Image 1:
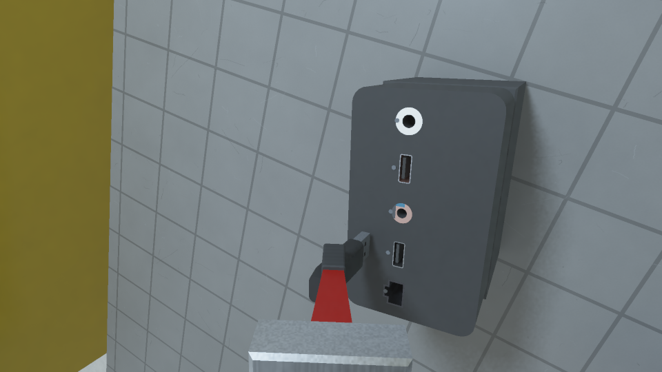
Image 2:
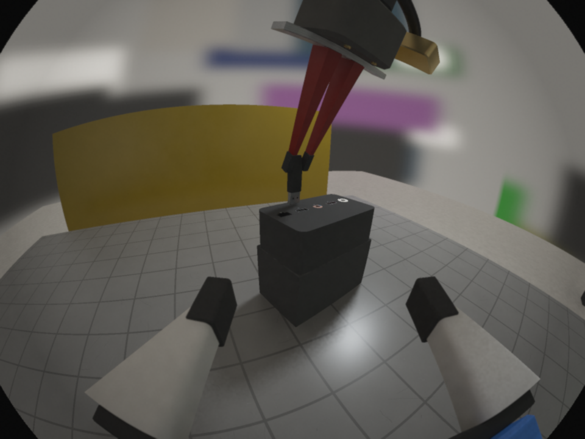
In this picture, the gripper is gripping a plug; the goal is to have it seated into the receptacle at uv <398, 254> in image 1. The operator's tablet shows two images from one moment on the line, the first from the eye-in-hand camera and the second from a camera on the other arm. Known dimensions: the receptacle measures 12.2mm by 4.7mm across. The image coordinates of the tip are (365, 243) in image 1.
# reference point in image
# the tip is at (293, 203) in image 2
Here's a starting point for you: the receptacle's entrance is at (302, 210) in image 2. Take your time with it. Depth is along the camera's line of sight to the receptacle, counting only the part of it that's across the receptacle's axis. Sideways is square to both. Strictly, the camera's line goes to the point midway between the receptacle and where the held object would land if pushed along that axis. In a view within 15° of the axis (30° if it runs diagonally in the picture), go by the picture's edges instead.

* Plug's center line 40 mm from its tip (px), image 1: (326, 281)
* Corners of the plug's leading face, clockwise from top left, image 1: (361, 230), (370, 233), (368, 255), (360, 253)
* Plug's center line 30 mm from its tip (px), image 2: (294, 173)
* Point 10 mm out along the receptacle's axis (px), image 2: (302, 199)
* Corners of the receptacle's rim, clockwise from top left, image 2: (295, 210), (305, 208), (308, 209), (298, 212)
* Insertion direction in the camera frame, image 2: [-0.03, 0.93, 0.37]
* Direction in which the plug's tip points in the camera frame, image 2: [-0.03, 0.93, 0.37]
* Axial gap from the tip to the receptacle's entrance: 2 mm
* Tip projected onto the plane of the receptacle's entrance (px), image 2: (293, 205)
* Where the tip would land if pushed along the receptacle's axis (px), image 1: (367, 241)
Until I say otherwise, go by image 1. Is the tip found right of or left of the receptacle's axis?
Left
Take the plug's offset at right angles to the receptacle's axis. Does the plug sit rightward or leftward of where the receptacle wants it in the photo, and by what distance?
Leftward, 15 mm
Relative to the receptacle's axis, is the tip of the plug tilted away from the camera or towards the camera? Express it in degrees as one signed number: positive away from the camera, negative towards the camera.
0
